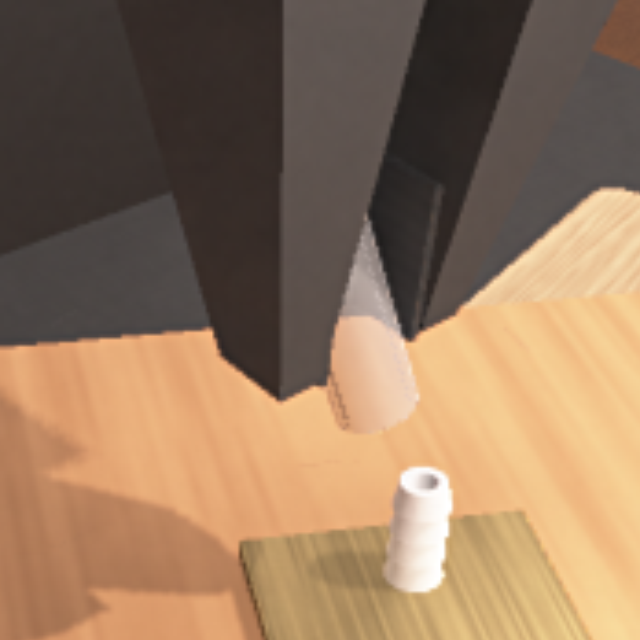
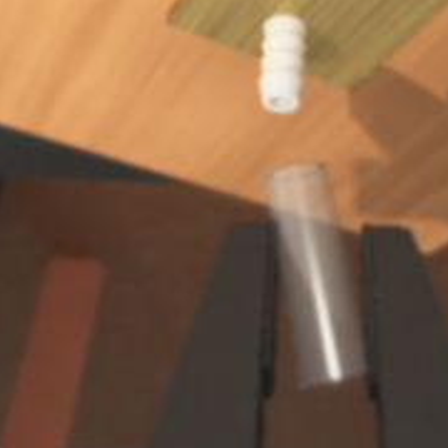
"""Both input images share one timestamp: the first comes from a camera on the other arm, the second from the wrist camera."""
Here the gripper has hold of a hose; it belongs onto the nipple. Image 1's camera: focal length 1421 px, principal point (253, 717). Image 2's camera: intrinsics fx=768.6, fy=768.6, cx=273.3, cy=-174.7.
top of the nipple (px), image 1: (424, 481)
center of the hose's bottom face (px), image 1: (377, 408)
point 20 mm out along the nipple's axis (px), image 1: (441, 337)
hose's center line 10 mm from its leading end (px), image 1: (355, 338)
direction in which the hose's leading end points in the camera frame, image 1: [0.31, 0.68, 0.67]
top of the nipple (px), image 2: (280, 102)
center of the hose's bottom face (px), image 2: (295, 171)
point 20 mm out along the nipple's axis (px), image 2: (272, 226)
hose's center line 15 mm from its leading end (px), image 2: (315, 274)
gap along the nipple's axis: 8.4 mm
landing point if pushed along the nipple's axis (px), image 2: (297, 123)
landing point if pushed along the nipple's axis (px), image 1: (372, 466)
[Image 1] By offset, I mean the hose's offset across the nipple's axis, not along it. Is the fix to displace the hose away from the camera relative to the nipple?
No
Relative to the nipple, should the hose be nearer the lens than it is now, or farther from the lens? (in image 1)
Nearer
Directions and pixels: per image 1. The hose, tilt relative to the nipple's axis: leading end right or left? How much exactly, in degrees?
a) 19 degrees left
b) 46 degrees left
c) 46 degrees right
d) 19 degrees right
d
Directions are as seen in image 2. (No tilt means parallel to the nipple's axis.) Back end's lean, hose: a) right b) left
a
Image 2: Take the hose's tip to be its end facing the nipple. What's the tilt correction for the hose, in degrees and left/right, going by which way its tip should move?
15° right
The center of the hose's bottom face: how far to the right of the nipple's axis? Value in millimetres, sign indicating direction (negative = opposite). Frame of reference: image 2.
3.1
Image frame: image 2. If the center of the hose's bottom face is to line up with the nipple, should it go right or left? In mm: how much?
left, 3.1 mm
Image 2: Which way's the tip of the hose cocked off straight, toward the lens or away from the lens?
Toward
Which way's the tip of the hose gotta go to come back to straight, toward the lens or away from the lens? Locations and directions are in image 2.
Away
